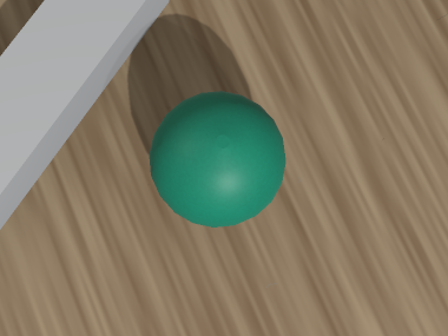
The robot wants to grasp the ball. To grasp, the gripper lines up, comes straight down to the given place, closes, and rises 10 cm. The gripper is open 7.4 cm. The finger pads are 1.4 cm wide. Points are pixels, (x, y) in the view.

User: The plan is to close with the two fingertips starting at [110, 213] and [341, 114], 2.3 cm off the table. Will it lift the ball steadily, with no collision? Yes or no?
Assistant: Yes
